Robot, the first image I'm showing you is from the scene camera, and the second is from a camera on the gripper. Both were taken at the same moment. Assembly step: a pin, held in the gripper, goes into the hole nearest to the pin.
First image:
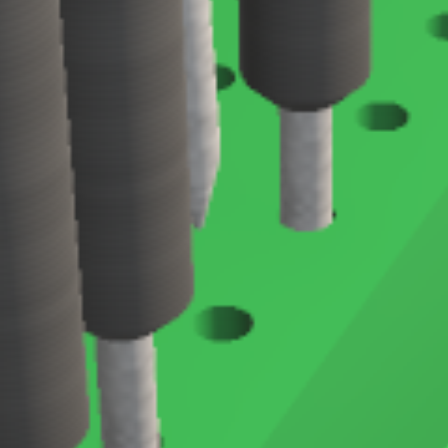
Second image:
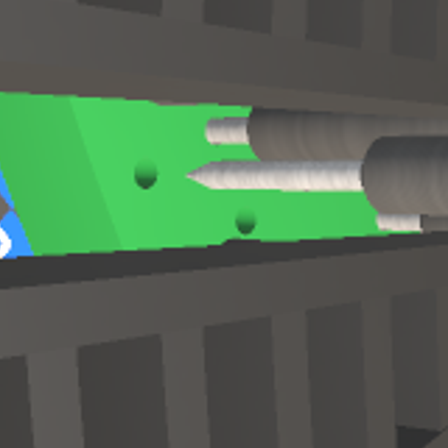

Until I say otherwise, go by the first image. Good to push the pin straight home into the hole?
Not yet. Swing the pin's rear end 2.2° right, pivoting on its tip. Shift the pin 1.5 mm right and 2.1 mm closer to the camera. Then guide it straight in.
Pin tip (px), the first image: (199, 227)
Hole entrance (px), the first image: (222, 323)
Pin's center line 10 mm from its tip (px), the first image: (189, 105)
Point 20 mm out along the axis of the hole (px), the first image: (215, 86)
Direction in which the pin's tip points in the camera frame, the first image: [0.05, 0.73, 0.68]
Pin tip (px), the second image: (187, 174)
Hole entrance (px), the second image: (145, 173)
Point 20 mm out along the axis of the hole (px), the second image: (230, 174)
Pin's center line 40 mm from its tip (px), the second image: (397, 174)
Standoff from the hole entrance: 7.1 mm
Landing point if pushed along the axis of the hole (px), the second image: (159, 174)
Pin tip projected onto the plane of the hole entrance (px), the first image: (202, 307)
